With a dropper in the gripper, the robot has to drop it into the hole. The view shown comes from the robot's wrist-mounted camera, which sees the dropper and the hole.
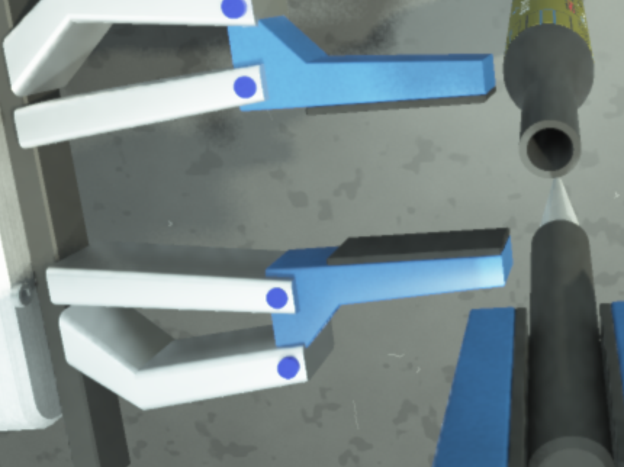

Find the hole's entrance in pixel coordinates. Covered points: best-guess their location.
(550, 149)
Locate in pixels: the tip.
(557, 181)
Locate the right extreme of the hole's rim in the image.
(573, 149)
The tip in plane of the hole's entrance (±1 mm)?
Yes
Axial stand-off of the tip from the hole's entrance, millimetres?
0 mm
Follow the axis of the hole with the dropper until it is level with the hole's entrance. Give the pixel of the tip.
(557, 181)
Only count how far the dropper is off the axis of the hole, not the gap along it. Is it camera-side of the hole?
No.
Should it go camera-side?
Yes.
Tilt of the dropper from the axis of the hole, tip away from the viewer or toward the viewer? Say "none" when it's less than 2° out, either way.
none
